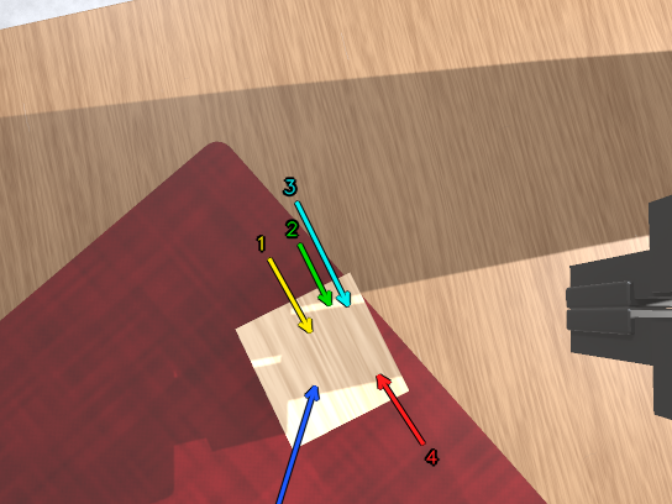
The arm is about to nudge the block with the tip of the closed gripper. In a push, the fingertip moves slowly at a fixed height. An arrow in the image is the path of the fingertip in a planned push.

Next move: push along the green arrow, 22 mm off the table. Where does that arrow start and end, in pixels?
From (300, 244) to (329, 303)

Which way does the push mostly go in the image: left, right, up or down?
down

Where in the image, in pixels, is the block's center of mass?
(322, 356)

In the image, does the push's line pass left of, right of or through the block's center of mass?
Right of it

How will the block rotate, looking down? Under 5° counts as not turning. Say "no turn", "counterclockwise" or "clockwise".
clockwise
